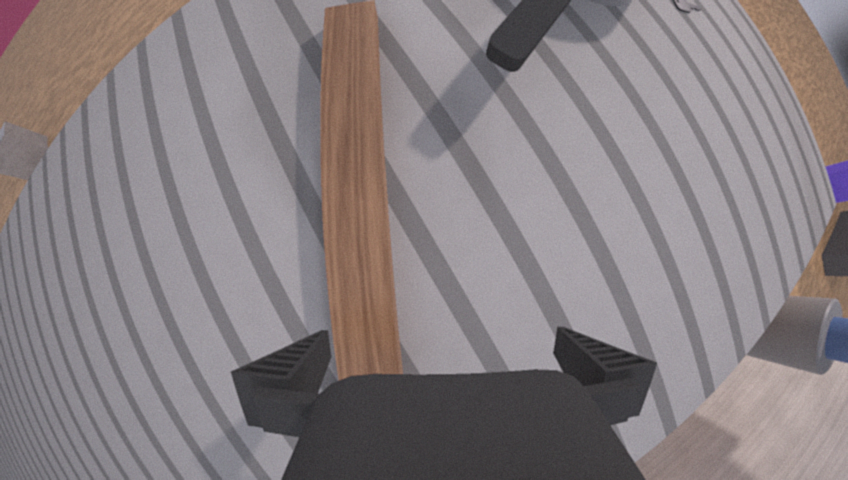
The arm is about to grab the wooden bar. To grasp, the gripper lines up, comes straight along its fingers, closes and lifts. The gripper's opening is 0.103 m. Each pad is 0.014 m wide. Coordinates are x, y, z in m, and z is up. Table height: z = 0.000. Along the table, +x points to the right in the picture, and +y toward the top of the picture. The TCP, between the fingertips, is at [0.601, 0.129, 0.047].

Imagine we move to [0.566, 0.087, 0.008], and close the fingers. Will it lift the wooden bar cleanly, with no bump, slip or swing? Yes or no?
Yes
